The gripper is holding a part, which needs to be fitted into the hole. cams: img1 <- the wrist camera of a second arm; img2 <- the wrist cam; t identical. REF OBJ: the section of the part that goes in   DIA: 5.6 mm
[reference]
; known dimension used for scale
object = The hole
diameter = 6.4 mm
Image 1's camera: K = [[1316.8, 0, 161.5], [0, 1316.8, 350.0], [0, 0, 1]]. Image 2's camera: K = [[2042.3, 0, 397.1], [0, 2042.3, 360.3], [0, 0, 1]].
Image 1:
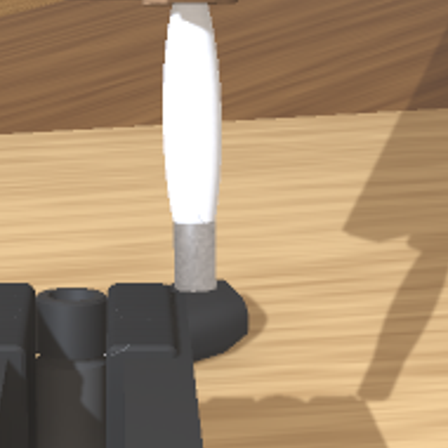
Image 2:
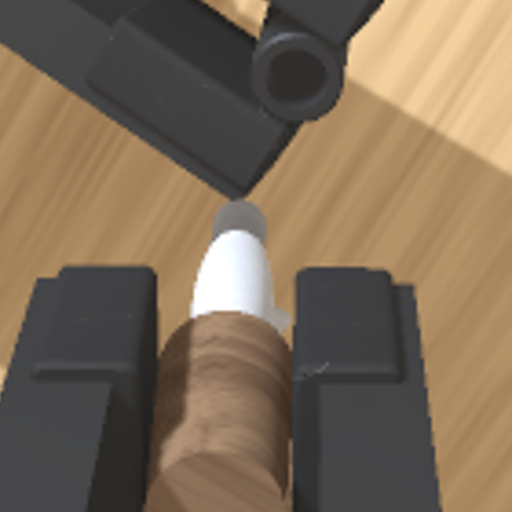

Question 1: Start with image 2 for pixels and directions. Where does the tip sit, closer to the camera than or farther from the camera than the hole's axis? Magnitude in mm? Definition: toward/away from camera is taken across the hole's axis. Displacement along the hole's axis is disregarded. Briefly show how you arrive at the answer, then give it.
Image 2: tip at (239, 224), hole at (296, 79)
Image 1: tip at (195, 288), hole at (71, 294)
Let g be the gap along the axis, d the offset away from image 2's camera, and s the offset to the right in image 2
s ≈ -2.5 mm
In image 2 it looks 16.0 mm out along the axis: 0.31 g + 0.95 d + 0.02 s = 16.0
In image 1 it looks 0.9 mm out along the axis: 0.97 g + 0.07 d + 0.22 s = 0.9
Solving: g = 0.3 mm, d = 16.8 mm
So: farther, 16.8 mm

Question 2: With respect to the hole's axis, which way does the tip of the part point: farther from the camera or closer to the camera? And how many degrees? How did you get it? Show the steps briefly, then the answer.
Tip at (239, 224)
50 mm back along its center line: (221, 439)
If it were straight, that would be at (187, 445)
The difference has a component of 12.6 px closer to the camera
At about 10.62 px/mm, that's 12.6 / 10.62 = 1.2 mm
Its tail end leans asin(1.2 / 50) = 1° that way, so its tip points farther from the camera
So: farther, 1°

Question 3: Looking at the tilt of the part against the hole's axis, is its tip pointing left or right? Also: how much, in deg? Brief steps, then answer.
Tip at (239, 224)
50 mm back along its center line: (221, 439)
If it were straight, that would be at (187, 445)
The difference has a component of 32.3 px right
At about 12.09 px/mm, that's 32.3 / 12.09 = 2.7 mm
Its tail end leans asin(2.7 / 50) = 3° that way, so its tip points left
So: left, 3°
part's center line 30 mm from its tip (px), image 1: (191, 60)
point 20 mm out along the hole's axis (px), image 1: (71, 142)
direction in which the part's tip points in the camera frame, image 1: [0.03, 0.97, 0.23]
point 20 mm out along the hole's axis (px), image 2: (283, 144)
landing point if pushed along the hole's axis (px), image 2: (240, 222)
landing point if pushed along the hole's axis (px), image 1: (195, 290)

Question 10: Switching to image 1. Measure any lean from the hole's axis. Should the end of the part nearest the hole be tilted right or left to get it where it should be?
left

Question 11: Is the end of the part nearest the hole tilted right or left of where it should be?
right
